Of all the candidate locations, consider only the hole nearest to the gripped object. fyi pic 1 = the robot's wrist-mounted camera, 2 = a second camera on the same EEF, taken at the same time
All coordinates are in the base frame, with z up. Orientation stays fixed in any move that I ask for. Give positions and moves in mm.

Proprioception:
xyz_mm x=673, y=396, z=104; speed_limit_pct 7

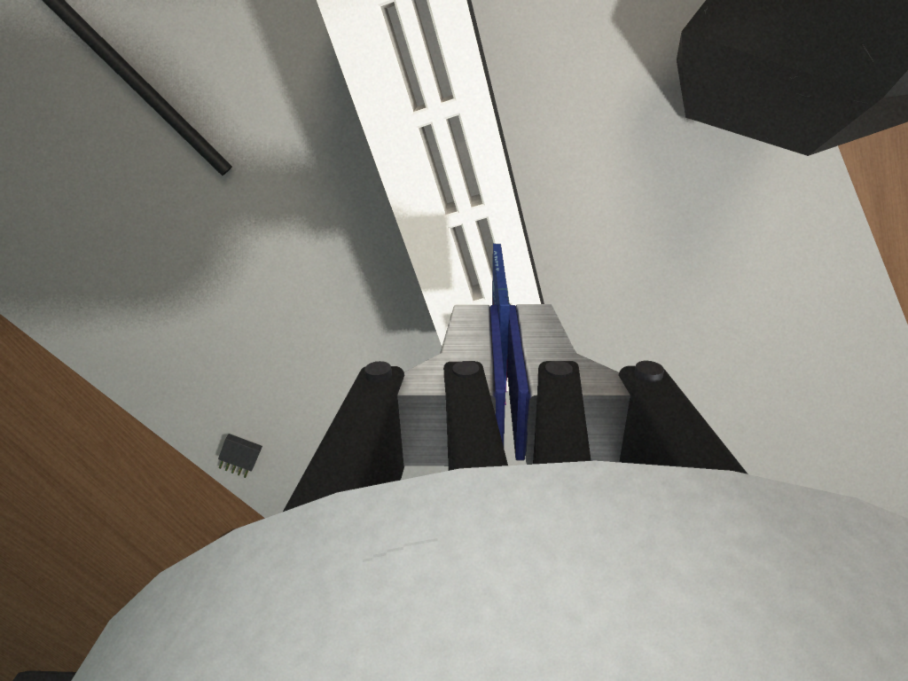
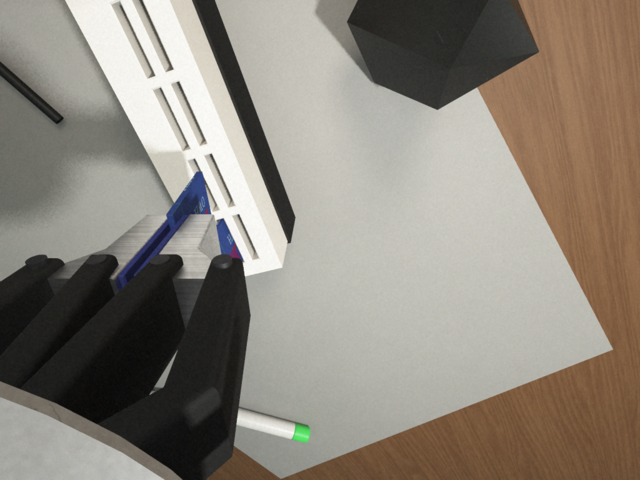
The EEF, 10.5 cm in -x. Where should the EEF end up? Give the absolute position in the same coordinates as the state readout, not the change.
x=568, y=396, z=104
